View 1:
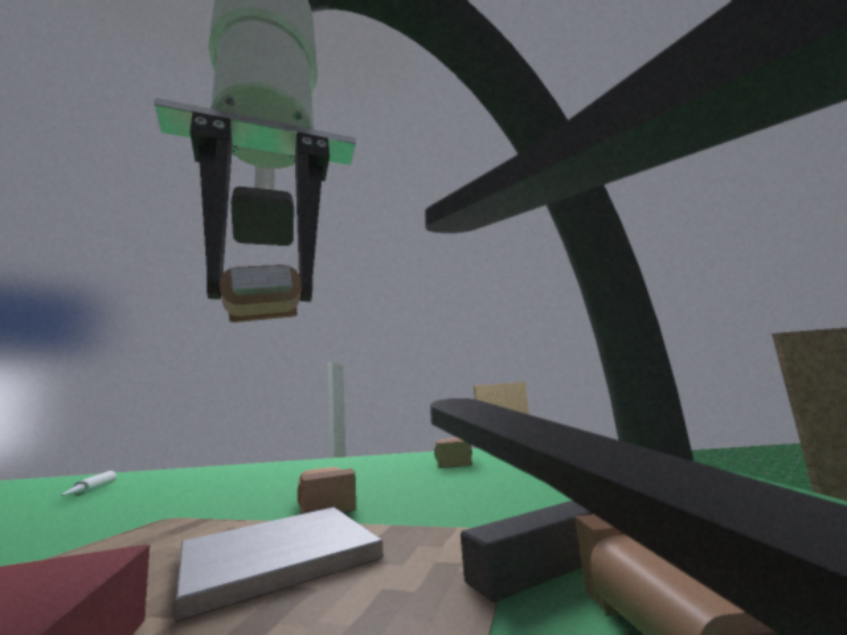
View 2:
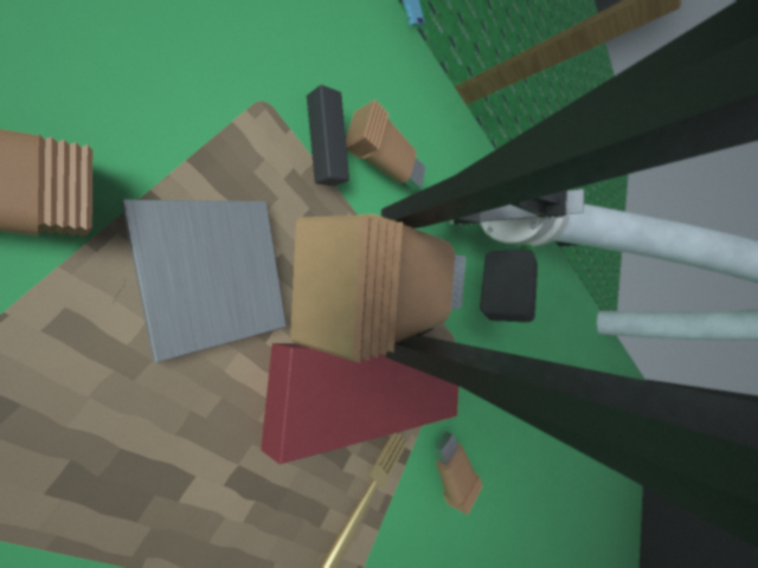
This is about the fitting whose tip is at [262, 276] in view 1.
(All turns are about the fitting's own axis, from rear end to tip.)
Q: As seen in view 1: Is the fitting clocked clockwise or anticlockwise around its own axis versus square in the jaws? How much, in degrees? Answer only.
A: Anticlockwise, 6.8 degrees
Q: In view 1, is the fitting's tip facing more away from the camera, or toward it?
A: Toward
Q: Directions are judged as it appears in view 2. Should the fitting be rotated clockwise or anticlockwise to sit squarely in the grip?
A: Anticlockwise
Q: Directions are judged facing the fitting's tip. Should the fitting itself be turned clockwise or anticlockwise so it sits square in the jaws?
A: Clockwise
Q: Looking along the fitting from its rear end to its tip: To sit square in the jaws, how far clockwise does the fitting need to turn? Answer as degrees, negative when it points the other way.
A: -6.8
